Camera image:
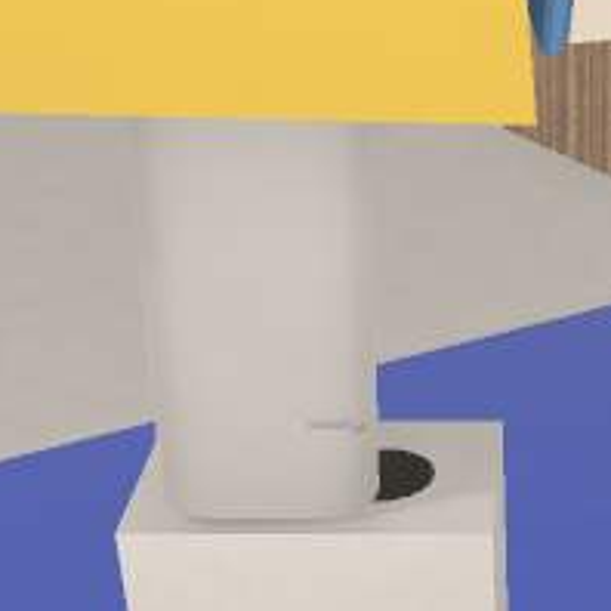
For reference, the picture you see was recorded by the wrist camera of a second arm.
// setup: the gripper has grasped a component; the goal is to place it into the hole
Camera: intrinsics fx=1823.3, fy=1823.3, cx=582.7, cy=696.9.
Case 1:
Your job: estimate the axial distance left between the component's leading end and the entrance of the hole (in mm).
0.3 mm
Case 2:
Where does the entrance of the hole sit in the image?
(319, 474)
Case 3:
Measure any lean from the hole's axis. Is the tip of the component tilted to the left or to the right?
The tip is tilted to the left.
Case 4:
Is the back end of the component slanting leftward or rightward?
It slants rightward.
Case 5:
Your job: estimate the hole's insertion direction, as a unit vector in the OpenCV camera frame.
[0.00, 0.83, 0.56]
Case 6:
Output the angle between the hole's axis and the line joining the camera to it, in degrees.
63°
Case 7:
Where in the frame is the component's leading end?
(271, 496)
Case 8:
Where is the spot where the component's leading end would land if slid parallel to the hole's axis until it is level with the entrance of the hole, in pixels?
(272, 504)
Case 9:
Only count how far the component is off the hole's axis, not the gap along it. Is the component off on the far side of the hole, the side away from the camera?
No
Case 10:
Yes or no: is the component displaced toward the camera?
Yes
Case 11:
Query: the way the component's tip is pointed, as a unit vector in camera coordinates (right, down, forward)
[-0.04, 0.84, 0.54]
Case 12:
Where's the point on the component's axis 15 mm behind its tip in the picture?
(250, 135)
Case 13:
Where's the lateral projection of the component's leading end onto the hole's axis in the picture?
(318, 467)
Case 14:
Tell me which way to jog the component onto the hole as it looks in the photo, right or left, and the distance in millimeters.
Right, 2.1 millimeters
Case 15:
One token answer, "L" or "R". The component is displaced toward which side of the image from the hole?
L
